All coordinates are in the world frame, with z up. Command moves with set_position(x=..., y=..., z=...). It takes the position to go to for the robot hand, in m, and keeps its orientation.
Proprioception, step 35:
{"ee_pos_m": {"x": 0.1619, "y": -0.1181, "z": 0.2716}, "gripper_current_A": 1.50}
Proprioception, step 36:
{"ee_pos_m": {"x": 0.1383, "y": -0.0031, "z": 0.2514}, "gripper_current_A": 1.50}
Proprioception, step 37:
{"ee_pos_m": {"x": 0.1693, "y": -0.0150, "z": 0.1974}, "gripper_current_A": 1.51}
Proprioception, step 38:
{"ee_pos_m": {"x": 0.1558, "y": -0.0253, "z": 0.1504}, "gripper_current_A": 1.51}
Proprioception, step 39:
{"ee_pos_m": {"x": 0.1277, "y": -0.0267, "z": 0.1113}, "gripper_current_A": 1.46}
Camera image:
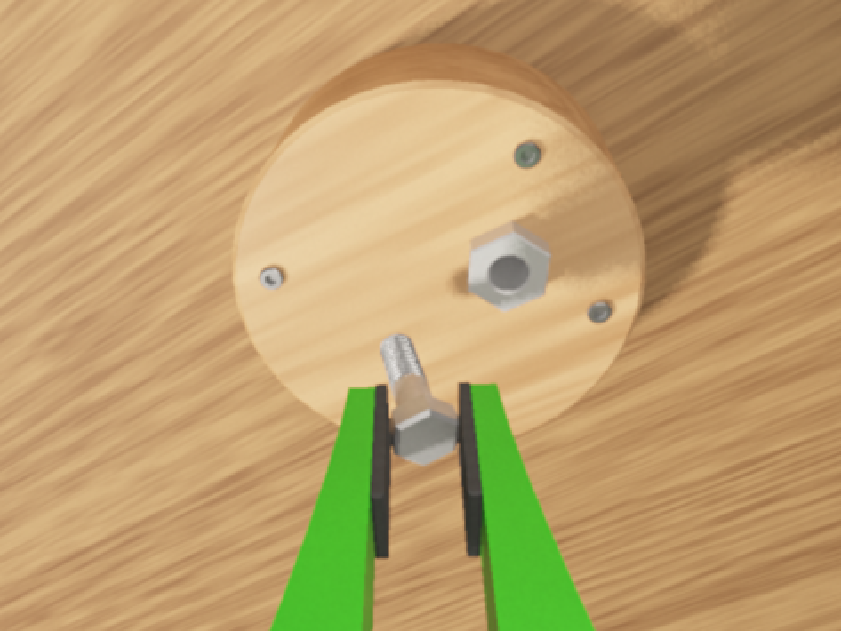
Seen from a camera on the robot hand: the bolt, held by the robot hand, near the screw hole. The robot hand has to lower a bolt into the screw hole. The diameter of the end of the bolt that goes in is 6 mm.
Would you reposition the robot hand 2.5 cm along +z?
set_position(x=0.1277, y=-0.0267, z=0.1363)
